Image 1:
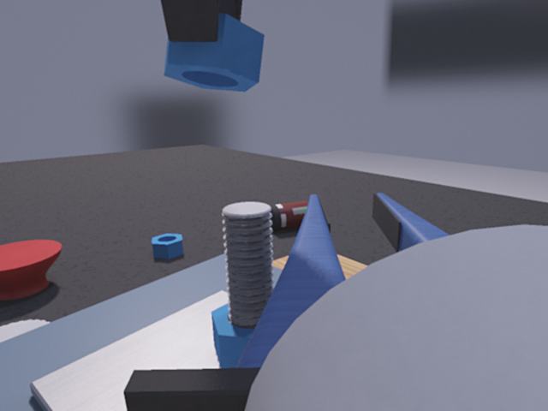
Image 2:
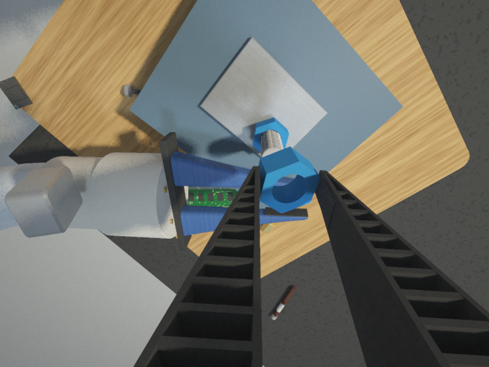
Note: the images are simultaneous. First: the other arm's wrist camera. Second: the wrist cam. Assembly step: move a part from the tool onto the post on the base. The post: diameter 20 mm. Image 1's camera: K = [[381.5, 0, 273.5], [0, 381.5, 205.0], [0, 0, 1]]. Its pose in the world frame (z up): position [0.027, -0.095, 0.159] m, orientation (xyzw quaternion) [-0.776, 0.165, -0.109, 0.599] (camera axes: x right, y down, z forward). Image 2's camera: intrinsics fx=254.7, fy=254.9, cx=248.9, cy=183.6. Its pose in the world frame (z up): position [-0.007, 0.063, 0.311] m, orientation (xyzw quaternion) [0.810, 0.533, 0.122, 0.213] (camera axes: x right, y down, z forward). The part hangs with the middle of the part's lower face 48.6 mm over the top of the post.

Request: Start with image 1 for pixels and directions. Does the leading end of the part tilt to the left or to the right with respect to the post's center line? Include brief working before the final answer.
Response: Leading end at x=210, y=79
10 mm back along its center line: x=213, y=51
If it were straight, that would be at x=208, y=50
The difference has a component of 4.7 px to the right
At about 2.78 px/mm, that's 4.7 / 2.78 = 1.7 mm
Its tail end leans asin(1.7 / 10) = 10° that way, so its leading end points to the left
So: left

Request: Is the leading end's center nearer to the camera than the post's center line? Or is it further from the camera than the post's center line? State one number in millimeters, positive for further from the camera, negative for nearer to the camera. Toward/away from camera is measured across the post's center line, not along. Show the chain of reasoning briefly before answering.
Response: Image 1: leading end at x=210, y=79, post at x=246, y=207
Image 2: leading end at x=281, y=172, post at x=273, y=159
Let g be the gap along the axis, d the offset away from image 1's camera, and s the offset to the right in image 1
s ≈ -11.0 mm
In image 1 it looks 47.8 mm out along the axis: 0.97 g + 0.26 d + 0.01 s = 47.8
In image 2 it looks 4.1 mm across the axis (right is positive): 1.0 d - 0.03 s = 4.1
Solving: g = 48.4 mm, d = 3.8 mm
So: 3.8

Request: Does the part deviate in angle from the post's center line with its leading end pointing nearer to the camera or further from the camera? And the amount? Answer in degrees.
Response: 10° nearer
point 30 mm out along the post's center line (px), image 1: x=243, y=130
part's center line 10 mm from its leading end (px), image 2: x=286, y=182
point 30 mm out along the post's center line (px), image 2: x=275, y=175
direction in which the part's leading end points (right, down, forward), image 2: [-0.17, -0.59, 0.79]
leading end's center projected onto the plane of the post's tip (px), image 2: x=276, y=145
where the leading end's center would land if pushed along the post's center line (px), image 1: x=218, y=207
